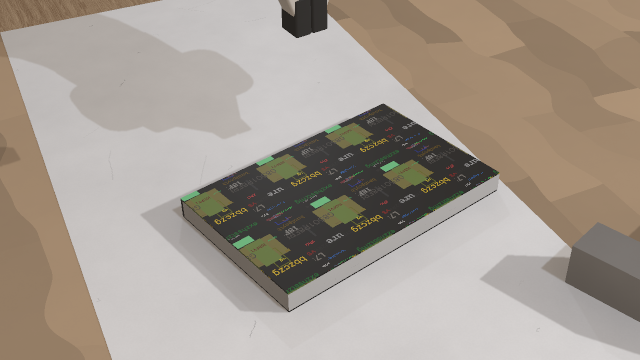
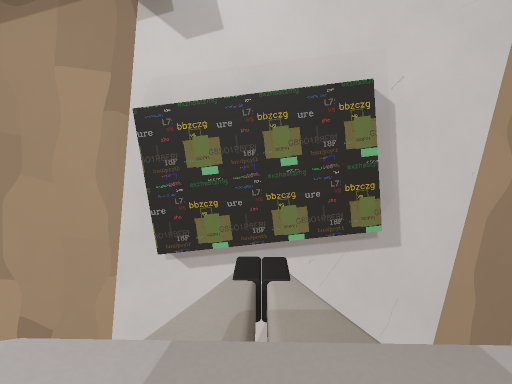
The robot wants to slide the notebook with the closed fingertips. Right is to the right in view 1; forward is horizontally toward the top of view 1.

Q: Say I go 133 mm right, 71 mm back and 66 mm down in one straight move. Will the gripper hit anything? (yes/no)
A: no
